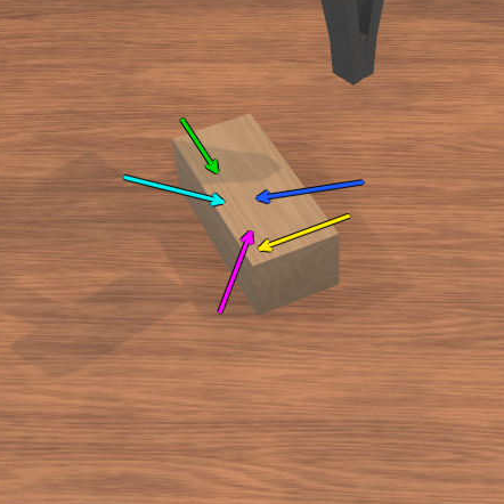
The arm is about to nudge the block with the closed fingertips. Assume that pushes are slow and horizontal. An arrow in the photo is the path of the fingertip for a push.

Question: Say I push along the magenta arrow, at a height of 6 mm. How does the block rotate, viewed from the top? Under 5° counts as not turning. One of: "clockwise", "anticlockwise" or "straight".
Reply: anticlockwise
